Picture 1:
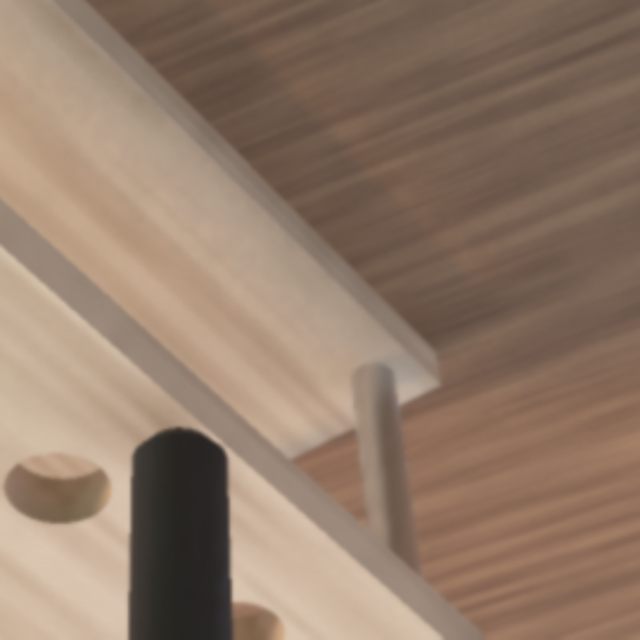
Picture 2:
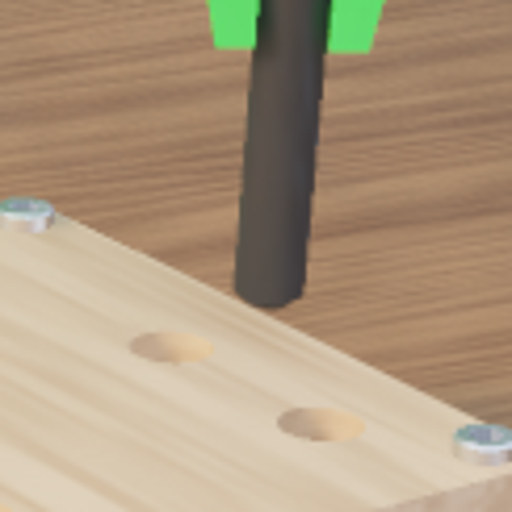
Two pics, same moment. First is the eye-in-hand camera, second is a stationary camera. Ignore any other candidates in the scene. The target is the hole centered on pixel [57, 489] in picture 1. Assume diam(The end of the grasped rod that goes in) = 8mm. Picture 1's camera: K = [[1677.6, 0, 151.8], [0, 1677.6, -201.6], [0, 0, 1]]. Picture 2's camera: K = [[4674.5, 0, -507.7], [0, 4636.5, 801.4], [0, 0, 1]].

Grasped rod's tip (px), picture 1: (179, 445)
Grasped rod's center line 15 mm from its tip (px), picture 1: (180, 626)
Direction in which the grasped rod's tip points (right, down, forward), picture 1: [0.01, -0.61, 0.80]
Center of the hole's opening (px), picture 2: (171, 347)
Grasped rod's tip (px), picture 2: (267, 298)
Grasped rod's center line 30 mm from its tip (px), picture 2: (288, 55)
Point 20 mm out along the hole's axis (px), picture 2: (182, 177)
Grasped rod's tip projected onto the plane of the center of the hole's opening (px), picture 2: (266, 320)
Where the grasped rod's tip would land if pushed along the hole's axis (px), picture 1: (179, 418)
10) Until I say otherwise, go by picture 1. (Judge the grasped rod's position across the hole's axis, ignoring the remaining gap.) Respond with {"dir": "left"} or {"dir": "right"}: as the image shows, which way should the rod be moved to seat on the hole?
{"dir": "left"}
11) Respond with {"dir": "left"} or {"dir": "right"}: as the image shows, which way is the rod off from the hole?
{"dir": "right"}
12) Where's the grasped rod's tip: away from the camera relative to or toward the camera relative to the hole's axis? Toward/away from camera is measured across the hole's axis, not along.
Toward
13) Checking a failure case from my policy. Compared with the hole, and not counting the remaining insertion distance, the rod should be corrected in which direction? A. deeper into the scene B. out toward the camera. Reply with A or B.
A
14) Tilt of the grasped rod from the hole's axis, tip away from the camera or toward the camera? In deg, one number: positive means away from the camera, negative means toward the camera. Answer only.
-7
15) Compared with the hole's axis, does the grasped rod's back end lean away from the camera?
Yes
